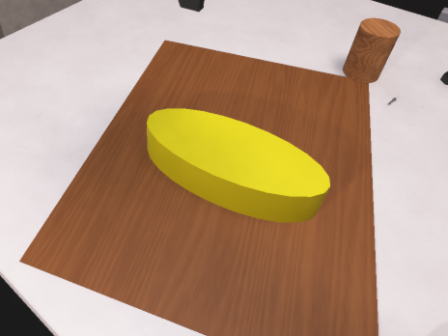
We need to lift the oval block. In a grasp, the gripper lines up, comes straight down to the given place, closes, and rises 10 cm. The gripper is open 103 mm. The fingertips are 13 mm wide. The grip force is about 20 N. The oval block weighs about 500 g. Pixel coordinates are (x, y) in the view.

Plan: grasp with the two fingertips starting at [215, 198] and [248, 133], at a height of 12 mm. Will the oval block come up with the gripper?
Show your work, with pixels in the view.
Way in: clear.
The fingers overlap it by 32 mm from their tips.
Width at the pads: 82 mm
Once gripped, the pads press on it head-on.
Weight: about 500 g
Center of mass: [229, 161], 3 mm horizontally from the middle of where it's gripped
The pads can hold that.
Answer: Yes
